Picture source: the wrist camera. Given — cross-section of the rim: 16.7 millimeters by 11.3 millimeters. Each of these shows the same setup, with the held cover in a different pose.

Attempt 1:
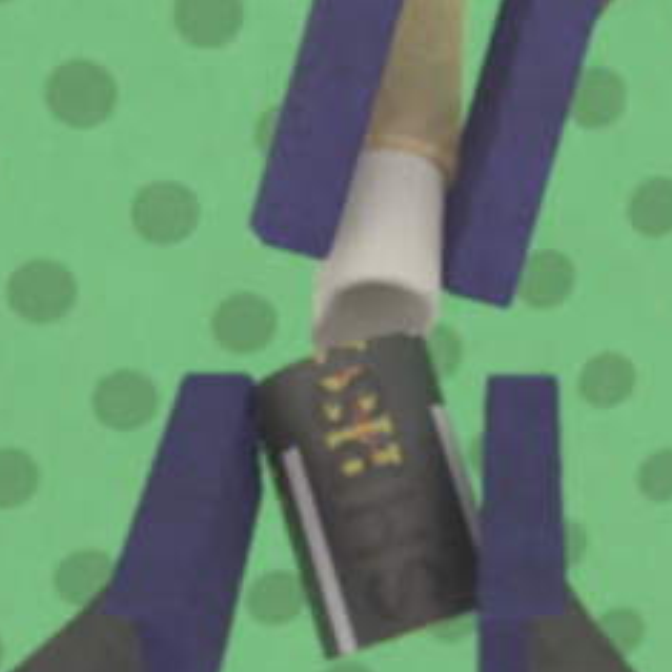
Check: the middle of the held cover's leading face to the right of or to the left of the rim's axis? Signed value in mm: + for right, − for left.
-3.5

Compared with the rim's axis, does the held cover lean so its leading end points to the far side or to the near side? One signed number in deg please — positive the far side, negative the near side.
-23

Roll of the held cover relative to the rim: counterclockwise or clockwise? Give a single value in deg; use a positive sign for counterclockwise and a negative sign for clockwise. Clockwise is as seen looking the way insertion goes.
10

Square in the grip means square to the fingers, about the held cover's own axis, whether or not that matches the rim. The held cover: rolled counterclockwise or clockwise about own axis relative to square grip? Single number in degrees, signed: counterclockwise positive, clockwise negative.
-14
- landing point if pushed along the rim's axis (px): (339, 318)
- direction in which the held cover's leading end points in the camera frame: [-0.31, -0.93, 0.21]

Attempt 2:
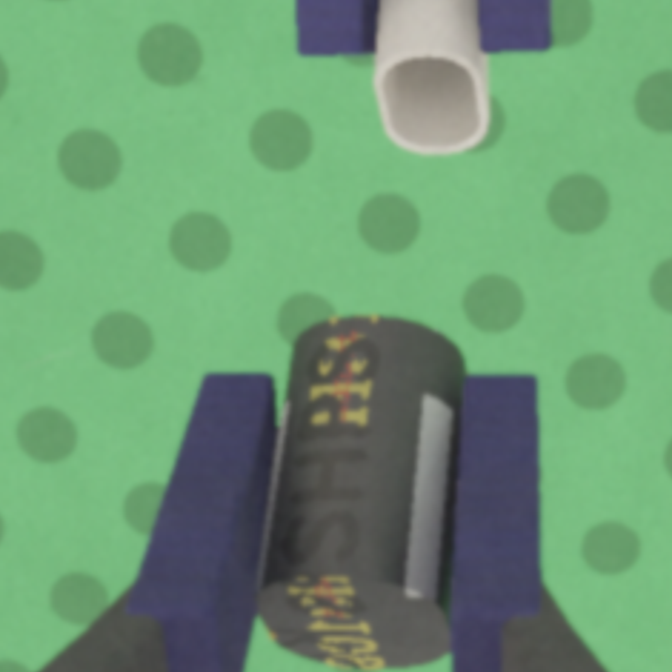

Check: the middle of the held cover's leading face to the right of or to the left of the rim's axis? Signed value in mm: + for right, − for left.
-3.5

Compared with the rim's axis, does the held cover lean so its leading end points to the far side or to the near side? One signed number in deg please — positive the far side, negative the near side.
-3

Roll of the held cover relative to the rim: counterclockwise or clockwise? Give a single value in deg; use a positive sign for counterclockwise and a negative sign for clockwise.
0

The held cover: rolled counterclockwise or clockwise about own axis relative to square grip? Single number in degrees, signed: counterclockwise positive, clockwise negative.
5
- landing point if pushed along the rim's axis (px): (397, 149)
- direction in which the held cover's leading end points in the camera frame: [0.05, -0.82, 0.56]

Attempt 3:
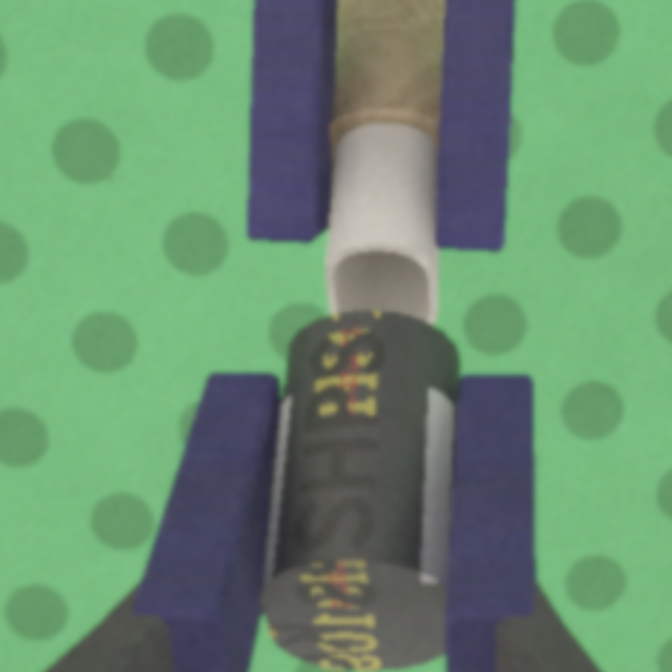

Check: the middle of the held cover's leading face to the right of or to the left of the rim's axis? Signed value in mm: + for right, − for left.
0.0

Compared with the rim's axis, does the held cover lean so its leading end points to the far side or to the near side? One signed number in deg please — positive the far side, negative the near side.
0

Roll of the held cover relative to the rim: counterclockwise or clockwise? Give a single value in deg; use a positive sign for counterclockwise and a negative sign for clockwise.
0

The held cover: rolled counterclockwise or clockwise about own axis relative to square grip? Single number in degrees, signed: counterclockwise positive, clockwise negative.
0
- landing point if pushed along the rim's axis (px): (381, 293)
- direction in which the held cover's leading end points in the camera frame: [0.00, -0.78, 0.62]

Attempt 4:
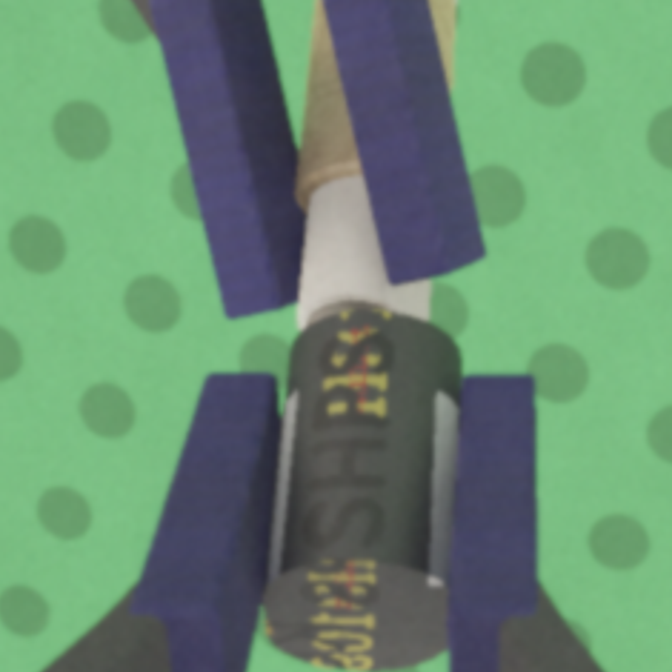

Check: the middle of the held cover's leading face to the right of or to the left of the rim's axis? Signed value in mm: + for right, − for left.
1.6

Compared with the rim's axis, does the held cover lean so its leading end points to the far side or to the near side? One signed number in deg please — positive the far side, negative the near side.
-1

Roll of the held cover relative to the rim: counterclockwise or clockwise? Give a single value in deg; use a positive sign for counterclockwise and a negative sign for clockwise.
-27

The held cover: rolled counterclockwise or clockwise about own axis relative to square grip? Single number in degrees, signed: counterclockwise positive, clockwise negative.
-5
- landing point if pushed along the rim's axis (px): (381, 296)
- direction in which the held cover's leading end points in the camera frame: [0.00, -0.78, 0.62]

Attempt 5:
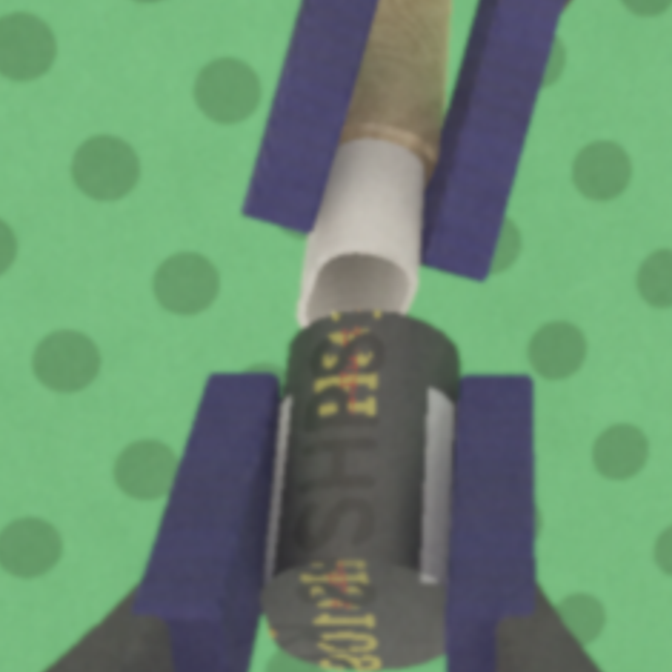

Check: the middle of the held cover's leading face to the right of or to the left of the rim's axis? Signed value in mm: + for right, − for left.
2.8

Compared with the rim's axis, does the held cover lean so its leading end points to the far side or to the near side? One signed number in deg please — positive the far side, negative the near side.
-6

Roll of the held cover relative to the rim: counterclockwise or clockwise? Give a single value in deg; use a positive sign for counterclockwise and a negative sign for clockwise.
18

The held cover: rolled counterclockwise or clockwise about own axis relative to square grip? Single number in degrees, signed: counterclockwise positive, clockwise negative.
0
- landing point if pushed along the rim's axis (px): (385, 279)
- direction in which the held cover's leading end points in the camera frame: [0.00, -0.78, 0.62]

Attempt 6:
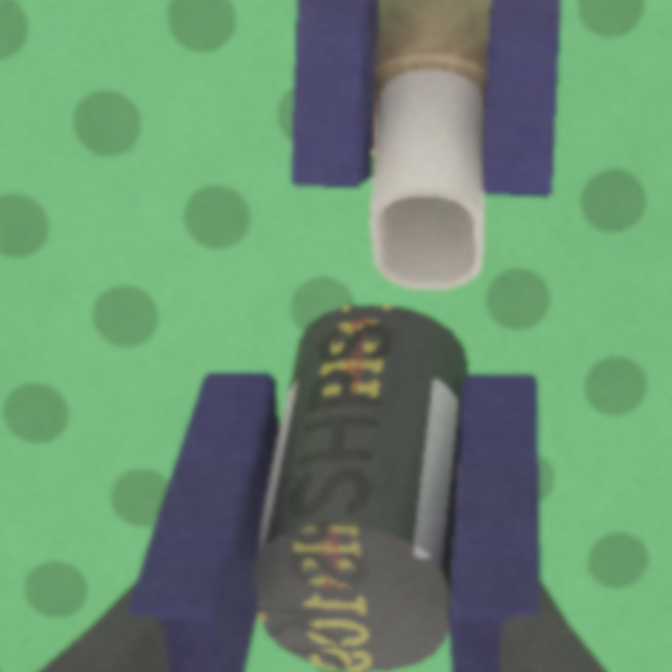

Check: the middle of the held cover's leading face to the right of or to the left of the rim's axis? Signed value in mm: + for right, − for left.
-3.6

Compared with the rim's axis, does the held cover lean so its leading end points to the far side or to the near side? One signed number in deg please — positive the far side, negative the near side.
8

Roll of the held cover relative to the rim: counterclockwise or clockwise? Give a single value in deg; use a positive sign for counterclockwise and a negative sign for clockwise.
0

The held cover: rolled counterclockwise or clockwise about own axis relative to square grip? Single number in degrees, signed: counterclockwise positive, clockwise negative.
0
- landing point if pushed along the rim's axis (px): (391, 277)
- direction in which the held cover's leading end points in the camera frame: [0.05, -0.69, 0.72]

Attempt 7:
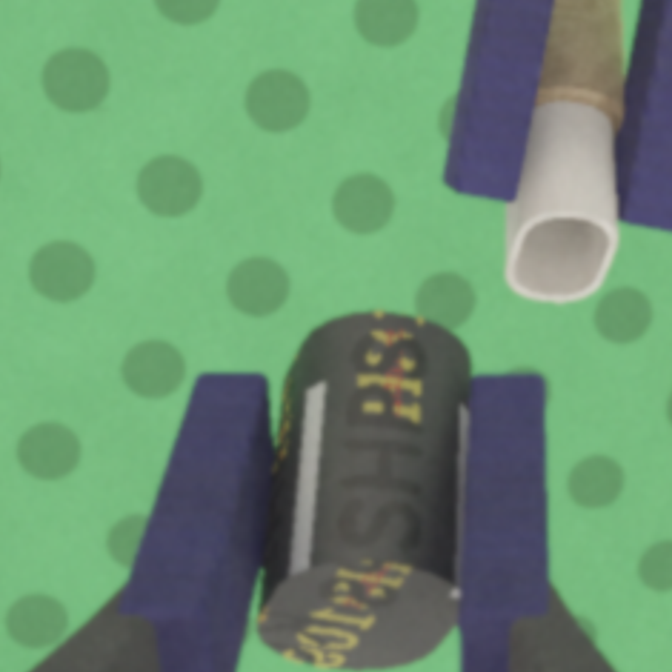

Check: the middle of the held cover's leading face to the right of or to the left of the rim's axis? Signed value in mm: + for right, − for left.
-19.4

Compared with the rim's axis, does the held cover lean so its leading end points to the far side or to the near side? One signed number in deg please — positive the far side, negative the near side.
0

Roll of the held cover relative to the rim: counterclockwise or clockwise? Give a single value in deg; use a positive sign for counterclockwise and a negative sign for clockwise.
-10

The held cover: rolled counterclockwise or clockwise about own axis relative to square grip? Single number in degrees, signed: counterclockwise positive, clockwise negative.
-21
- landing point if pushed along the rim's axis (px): (387, 203)
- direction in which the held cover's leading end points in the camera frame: [0.00, -0.78, 0.62]

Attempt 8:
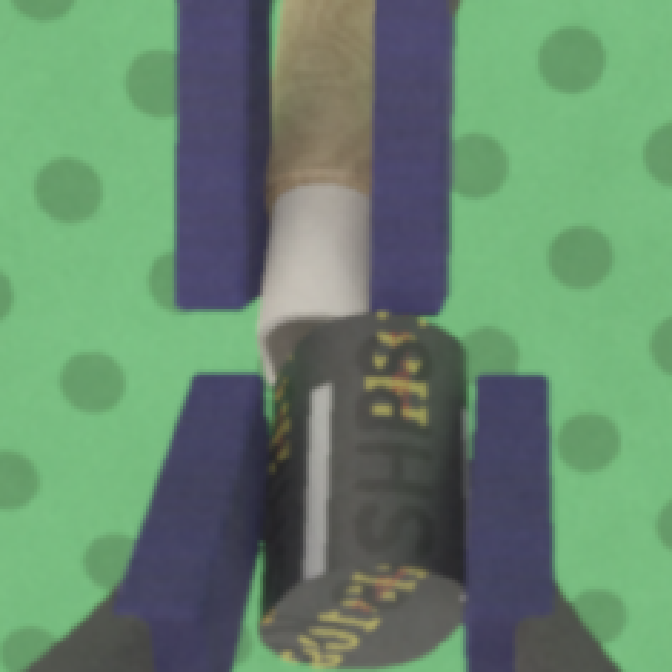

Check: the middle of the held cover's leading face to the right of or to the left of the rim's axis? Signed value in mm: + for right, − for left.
5.2

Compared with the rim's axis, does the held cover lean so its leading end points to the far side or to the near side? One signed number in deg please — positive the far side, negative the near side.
-1

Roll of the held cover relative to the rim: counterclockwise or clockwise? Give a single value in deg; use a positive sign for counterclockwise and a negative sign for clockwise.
-28

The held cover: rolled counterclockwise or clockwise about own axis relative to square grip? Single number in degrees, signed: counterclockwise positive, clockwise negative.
-27
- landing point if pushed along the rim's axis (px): (370, 360)
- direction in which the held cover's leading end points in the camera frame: [-0.04, -0.80, 0.60]
